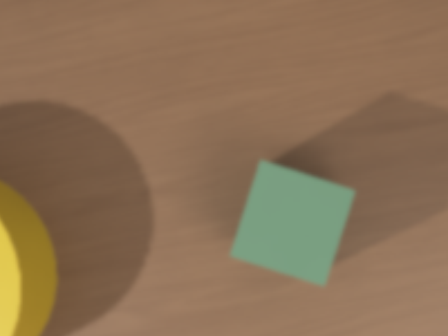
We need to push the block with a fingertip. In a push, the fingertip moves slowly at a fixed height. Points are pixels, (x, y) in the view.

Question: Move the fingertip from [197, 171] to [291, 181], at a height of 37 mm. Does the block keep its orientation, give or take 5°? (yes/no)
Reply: no
